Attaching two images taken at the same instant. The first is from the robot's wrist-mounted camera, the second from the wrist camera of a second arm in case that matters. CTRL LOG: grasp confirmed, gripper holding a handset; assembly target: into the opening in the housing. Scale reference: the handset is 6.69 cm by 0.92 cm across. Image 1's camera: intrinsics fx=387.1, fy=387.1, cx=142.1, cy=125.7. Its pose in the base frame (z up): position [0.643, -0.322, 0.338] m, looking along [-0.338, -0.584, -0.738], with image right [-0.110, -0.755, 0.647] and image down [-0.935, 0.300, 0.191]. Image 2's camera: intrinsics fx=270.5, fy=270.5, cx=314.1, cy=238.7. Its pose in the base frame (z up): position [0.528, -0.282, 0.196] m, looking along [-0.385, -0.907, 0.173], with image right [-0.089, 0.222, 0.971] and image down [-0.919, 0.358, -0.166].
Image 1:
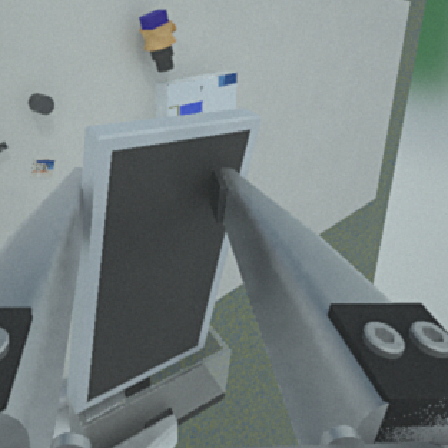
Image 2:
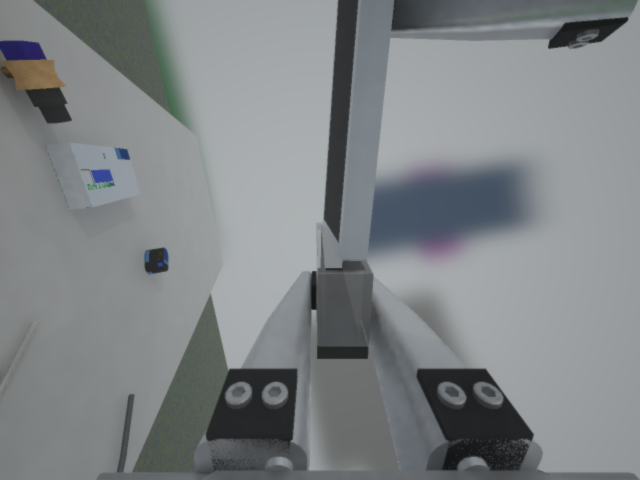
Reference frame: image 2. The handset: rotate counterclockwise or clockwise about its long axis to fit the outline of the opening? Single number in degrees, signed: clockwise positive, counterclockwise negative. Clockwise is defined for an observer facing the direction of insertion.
+3
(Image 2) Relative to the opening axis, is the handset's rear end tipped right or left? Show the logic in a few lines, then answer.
Leading end at (338, 239)
50 mm back along its center line: (348, 122)
If it were straight, that would be at (341, 120)
The difference has a component of 6.4 px right
At about 2.46 px/mm, that's 6.4 / 2.46 = 2.6 mm
Its rear end leans asin(2.6 / 50) = 3° that way, so its leading end points left
=> right
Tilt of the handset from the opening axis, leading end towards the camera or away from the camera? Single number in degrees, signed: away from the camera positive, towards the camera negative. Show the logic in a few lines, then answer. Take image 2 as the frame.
If it were straight, the handset would be seen about 73° from end-on
It's seen about 78° from end-on
Its rear end leans 78 - 73 = 5° away from the camera, so its leading end points towards the camera
=> -5
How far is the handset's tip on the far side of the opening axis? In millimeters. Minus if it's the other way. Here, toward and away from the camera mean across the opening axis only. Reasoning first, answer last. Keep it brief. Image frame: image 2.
Image 2: leading end at (338, 239), opening at (336, 240)
Image 1: leading end at (140, 370), opening at (153, 367)
Let g be the gap along the axis, d the offset away from image 2's camera, and s the offset to the right in image 2
s ≈ 0.9 mm
In image 2 it looks 0.5 mm out along the axis: 0.96 g + 0.29 d = 0.5
In image 1 it looks -5.8 mm across the axis (right is positive): 0.89 d + 0.46 s = -5.8
Solving: g = 2.6 mm, d = -7.0 mm
=> -7.0
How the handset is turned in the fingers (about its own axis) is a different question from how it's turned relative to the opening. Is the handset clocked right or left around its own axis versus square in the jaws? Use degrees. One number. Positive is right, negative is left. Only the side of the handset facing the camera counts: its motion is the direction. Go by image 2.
+29
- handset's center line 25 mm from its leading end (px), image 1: (147, 331)
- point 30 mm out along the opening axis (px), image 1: (156, 319)
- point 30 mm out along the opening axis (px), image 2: (338, 177)
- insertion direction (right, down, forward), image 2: [0.00, 0.96, 0.29]
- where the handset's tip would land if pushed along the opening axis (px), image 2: (338, 245)
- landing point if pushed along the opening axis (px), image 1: (140, 374)
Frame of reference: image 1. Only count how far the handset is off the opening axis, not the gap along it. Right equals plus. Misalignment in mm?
-5.9 mm
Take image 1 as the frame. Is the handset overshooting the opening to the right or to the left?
left
